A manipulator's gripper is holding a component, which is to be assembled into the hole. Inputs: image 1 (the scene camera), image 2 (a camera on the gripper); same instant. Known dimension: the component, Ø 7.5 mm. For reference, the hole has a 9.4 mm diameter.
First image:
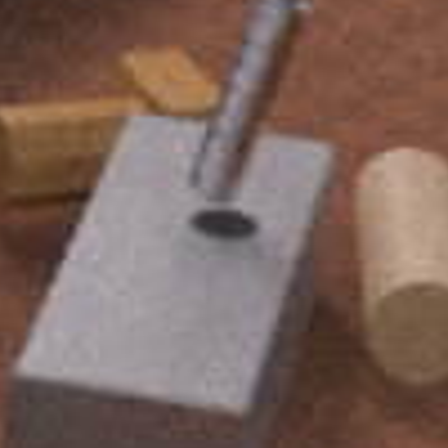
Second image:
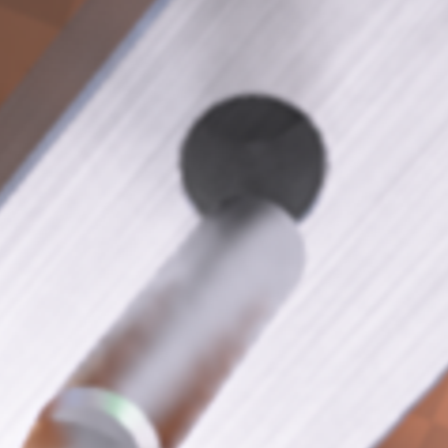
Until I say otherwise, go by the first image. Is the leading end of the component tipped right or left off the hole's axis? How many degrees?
15° left
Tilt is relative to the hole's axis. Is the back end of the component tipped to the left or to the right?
right
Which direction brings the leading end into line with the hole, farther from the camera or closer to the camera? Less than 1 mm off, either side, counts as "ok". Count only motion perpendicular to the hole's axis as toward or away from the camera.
closer
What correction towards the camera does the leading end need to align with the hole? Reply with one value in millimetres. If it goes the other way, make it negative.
3.7
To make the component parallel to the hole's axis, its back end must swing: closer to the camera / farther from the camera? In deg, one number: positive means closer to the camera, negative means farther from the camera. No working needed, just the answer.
10
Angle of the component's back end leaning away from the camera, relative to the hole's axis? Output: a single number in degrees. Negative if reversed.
10
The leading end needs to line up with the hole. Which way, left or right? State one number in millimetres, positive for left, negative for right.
-2.4
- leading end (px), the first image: [210, 194]
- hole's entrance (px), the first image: [224, 223]
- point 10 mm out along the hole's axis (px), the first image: [232, 157]
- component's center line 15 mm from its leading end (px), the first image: [249, 95]
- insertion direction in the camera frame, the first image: [-0.11, 0.96, 0.25]
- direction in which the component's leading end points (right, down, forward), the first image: [-0.36, 0.93, 0.08]
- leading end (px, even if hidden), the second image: [253, 247]
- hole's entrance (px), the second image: [252, 167]
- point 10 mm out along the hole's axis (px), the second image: [253, 228]
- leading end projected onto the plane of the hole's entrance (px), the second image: [253, 232]
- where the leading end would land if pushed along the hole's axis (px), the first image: [208, 210]
